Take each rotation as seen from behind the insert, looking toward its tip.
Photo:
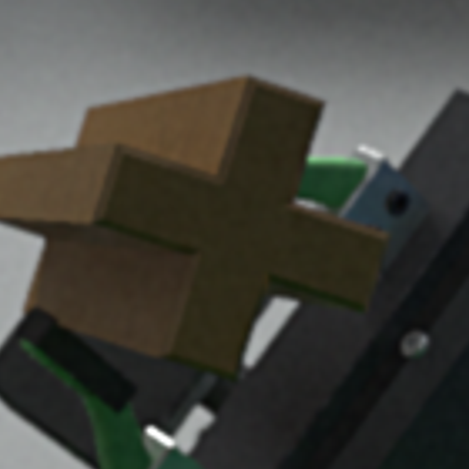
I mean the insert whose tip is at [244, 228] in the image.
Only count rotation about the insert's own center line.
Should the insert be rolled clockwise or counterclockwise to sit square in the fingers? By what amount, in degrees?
counterclockwise, 19°

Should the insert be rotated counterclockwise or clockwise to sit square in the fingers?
counterclockwise
